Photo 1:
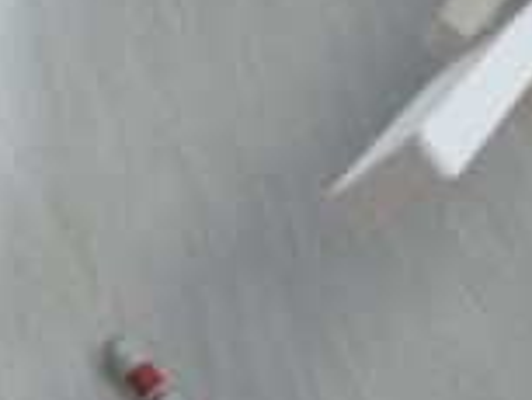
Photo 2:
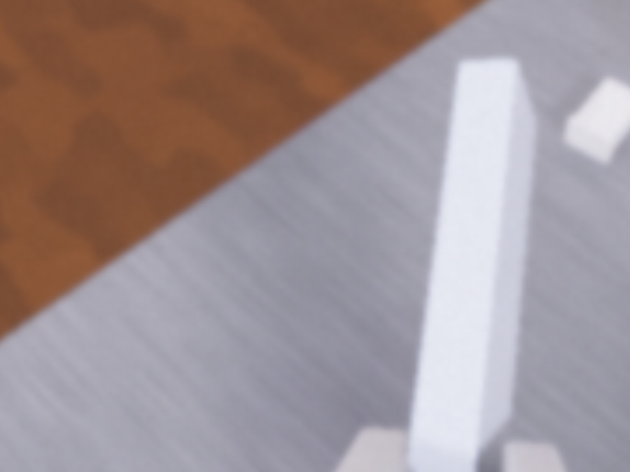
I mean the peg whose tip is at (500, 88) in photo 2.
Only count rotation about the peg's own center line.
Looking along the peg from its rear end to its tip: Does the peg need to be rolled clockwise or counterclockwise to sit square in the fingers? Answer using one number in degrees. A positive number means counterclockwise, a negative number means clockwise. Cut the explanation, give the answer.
-15
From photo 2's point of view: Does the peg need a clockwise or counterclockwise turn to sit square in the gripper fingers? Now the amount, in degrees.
15° clockwise
